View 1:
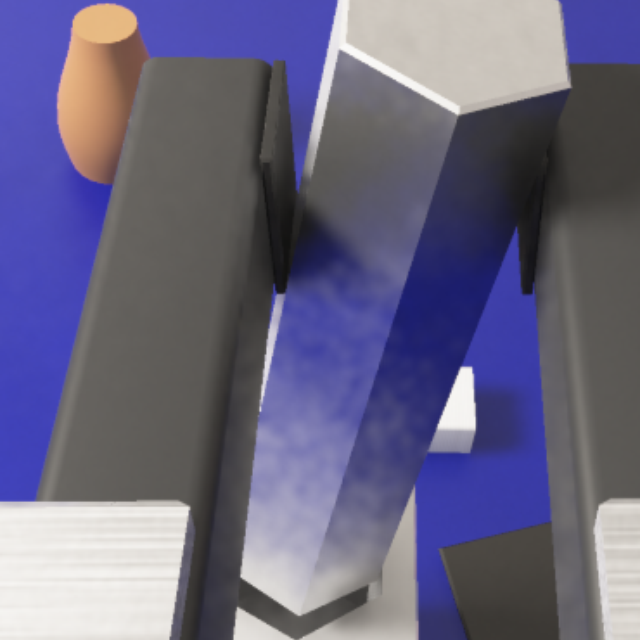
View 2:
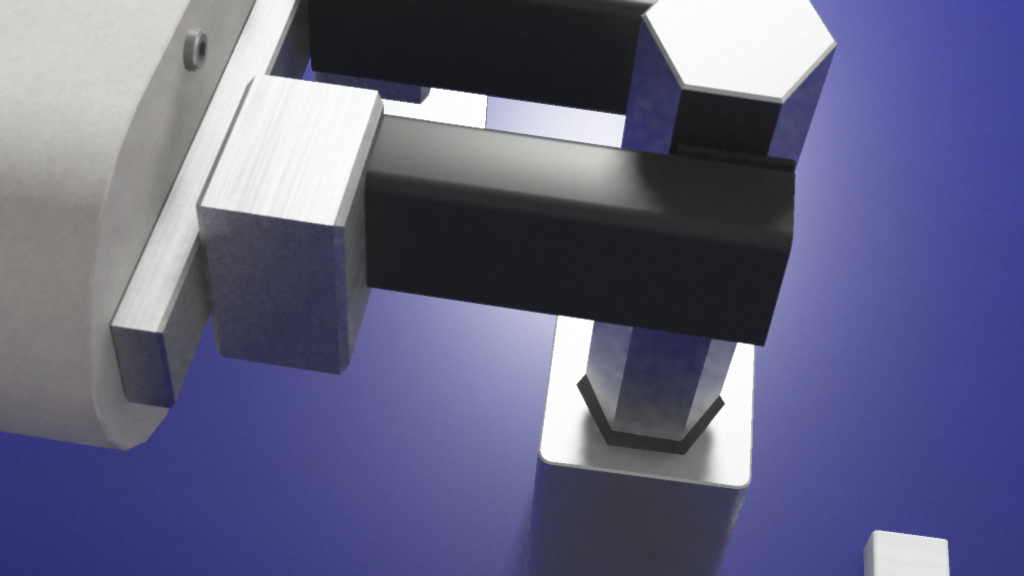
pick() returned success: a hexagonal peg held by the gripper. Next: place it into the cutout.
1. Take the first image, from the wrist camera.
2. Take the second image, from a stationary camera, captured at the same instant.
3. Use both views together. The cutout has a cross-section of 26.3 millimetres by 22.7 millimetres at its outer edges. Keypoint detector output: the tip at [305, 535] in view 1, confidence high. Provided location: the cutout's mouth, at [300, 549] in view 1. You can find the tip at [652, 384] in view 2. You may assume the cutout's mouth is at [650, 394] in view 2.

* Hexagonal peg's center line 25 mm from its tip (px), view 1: [334, 437]
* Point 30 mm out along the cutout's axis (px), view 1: [310, 431]
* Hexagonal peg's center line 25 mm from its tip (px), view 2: [670, 311]
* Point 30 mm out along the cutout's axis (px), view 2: [672, 291]
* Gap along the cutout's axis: 3.9 mm
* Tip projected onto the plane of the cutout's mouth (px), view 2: [650, 396]
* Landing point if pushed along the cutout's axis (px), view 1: [303, 549]
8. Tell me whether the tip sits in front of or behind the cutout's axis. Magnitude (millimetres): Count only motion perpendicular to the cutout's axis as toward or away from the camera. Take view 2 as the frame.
0.4 mm in front
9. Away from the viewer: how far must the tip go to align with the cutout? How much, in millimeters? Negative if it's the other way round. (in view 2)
0.4
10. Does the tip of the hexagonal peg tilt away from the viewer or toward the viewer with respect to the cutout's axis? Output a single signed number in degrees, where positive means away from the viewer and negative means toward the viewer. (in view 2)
6
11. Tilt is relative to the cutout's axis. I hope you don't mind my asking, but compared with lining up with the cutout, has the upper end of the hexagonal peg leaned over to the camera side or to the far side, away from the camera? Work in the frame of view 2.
Camera side
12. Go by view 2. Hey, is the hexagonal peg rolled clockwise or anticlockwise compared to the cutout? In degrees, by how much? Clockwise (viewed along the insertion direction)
2° clockwise
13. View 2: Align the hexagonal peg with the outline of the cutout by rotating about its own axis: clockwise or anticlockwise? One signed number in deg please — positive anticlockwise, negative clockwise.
2
